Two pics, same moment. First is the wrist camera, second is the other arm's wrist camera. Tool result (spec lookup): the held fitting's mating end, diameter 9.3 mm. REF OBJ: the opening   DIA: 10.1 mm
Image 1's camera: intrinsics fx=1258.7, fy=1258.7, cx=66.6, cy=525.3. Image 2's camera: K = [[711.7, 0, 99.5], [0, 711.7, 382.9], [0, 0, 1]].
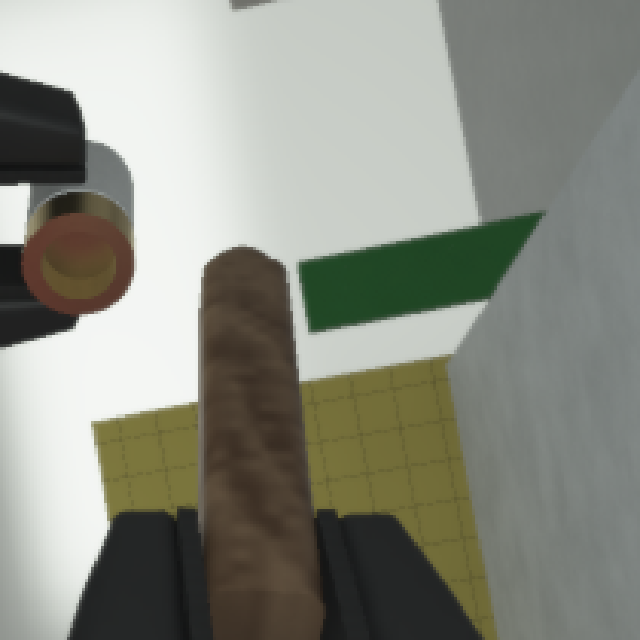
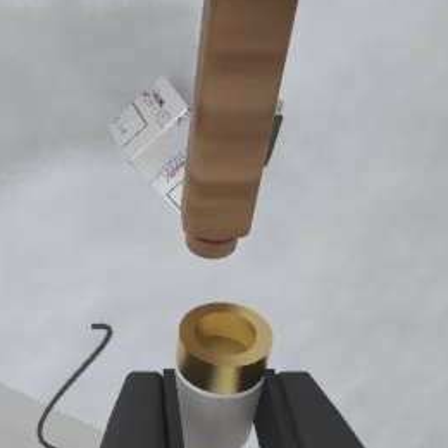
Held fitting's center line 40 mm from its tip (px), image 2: x=247, y=11
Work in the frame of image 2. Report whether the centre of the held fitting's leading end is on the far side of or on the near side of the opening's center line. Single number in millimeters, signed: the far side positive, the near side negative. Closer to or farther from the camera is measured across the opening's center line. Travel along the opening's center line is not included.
21
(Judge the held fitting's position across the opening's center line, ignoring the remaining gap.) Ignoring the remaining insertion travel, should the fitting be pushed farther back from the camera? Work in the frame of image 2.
No.
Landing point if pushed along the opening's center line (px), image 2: x=209, y=252
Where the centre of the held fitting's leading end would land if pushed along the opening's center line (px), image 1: x=239, y=268
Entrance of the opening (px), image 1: x=78, y=265
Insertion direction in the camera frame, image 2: [0.00, 0.68, 0.73]
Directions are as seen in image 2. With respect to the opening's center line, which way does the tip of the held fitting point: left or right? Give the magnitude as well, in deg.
Left, 1°
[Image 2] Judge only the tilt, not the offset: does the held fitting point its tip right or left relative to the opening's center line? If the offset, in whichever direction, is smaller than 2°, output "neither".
neither
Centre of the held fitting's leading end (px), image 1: x=240, y=276
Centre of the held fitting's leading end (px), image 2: x=210, y=243
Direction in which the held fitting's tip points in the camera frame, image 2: [-0.01, 0.64, 0.77]
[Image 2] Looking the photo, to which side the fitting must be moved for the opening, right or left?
Right
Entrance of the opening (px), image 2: x=225, y=333
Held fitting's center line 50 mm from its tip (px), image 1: x=254, y=522
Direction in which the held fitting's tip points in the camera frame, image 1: [0.08, -0.65, 0.75]
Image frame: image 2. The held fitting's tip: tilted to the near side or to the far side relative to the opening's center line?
Far side
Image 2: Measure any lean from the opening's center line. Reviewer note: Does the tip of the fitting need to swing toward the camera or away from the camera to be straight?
The tip needs to swing 3° toward the camera.
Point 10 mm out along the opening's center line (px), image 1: x=76, y=304
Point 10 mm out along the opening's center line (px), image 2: x=234, y=284
